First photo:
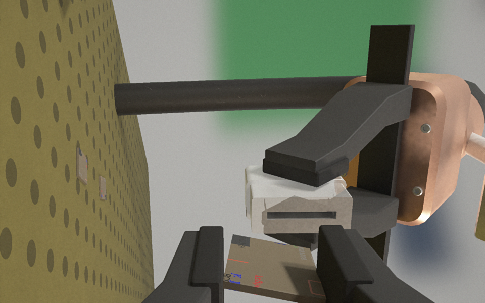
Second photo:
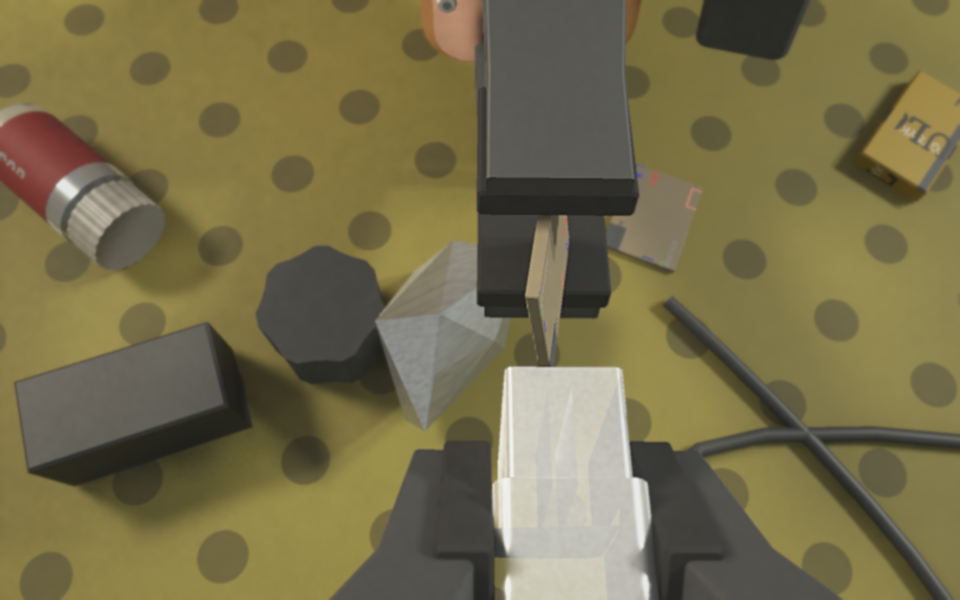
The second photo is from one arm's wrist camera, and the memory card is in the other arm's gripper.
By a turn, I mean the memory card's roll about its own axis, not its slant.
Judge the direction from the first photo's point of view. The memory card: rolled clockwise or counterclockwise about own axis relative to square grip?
clockwise
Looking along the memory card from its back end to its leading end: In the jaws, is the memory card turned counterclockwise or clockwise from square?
clockwise
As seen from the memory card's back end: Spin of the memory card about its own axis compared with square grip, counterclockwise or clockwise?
clockwise
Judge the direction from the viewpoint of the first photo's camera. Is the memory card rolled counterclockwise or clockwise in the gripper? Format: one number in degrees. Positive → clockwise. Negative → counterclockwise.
10
